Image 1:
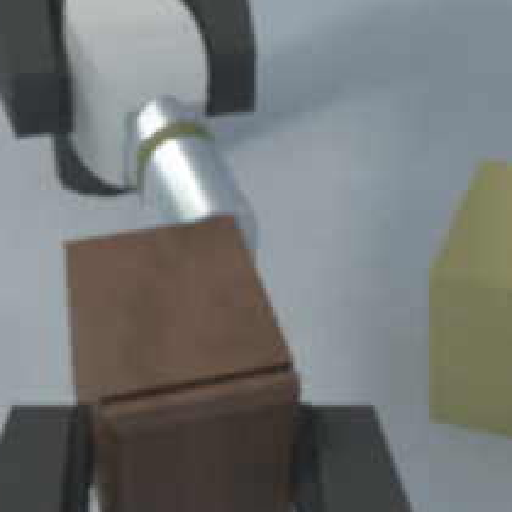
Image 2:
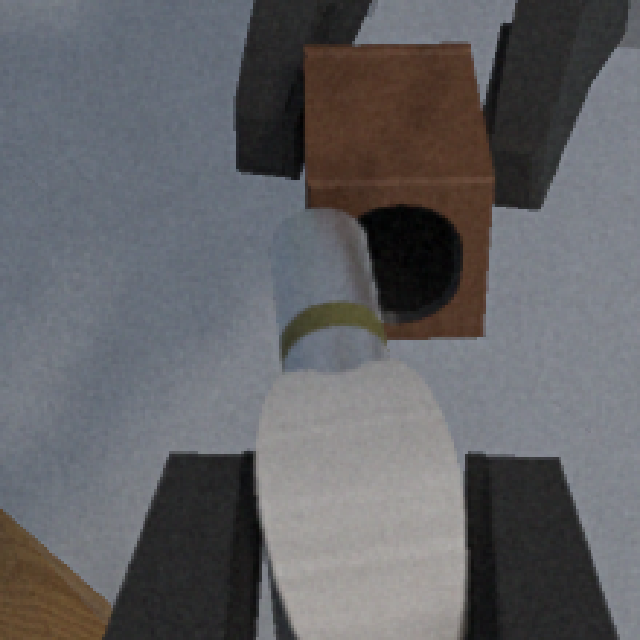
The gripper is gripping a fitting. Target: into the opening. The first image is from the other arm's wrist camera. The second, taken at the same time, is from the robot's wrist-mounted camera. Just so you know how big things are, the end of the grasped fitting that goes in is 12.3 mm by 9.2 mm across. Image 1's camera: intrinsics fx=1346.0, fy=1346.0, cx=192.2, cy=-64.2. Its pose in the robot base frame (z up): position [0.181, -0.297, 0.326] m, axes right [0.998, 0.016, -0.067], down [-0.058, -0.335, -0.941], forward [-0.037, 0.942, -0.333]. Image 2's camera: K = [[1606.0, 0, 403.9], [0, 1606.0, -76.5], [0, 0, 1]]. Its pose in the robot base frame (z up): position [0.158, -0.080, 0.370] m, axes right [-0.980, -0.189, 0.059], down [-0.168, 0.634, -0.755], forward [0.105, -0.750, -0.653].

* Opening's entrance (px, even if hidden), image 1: (151, 300)
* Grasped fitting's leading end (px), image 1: (219, 254)
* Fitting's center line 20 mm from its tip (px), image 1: (163, 142)
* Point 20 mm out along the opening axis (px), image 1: (115, 180)
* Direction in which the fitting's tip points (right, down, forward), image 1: [0.32, 0.47, -0.82]
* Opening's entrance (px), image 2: (398, 265)
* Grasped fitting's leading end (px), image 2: (318, 255)
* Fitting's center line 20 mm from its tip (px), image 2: (343, 415)
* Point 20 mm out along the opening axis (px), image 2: (413, 424)
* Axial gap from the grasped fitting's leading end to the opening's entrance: 1.8 mm
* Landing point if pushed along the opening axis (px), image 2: (318, 242)
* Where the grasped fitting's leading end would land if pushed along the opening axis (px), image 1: (223, 265)
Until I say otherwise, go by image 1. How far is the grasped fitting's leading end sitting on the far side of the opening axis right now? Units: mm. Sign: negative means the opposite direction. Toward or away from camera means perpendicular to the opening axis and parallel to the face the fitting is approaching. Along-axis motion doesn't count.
-1.2
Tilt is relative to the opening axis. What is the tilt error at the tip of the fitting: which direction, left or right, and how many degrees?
Right, 5°
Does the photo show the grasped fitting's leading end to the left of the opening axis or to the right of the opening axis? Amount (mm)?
8.4 mm right
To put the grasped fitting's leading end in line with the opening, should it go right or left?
Left
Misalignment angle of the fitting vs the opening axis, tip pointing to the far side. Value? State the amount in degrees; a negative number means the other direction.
1
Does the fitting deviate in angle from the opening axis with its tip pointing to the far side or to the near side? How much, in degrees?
1° to the far side
